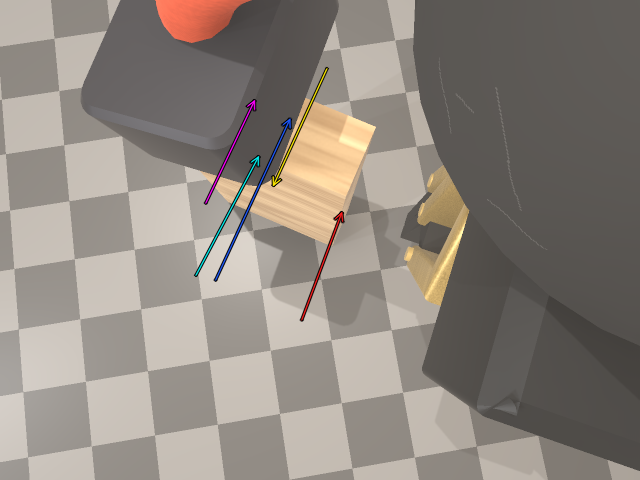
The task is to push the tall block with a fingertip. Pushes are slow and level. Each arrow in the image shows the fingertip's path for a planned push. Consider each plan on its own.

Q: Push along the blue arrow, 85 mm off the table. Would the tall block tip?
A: Yes.

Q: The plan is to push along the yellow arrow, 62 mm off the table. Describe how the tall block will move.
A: It starts to tip over.
